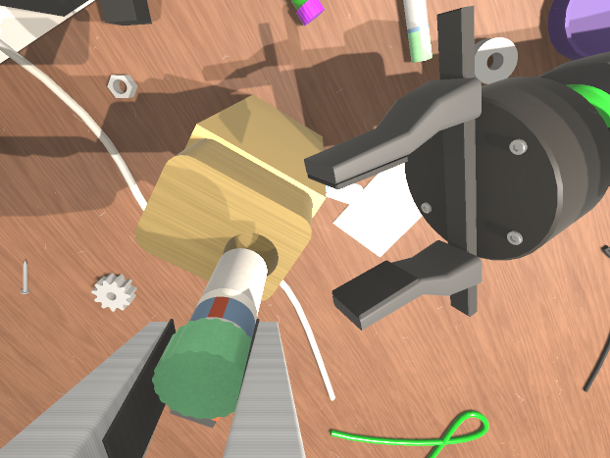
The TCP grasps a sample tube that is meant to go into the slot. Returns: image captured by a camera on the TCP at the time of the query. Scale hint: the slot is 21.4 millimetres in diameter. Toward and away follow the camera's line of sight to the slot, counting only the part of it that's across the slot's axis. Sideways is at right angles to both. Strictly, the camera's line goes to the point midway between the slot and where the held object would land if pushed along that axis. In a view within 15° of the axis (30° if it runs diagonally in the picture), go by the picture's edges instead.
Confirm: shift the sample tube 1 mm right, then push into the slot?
Yes. It's already straight, so go ahead.
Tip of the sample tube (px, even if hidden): (242, 268)
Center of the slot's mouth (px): (250, 257)
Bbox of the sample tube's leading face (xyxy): [220, 249, 264, 286]
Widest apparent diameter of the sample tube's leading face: 45 px
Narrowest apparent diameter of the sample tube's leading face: 37 px
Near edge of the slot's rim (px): (258, 234)
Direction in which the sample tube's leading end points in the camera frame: [0.00, -0.37, 0.93]
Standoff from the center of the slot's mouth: 8 mm
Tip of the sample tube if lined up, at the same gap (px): (247, 268)
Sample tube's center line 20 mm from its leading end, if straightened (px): (229, 305)
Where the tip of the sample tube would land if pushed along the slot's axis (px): (247, 256)
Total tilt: 0 deg
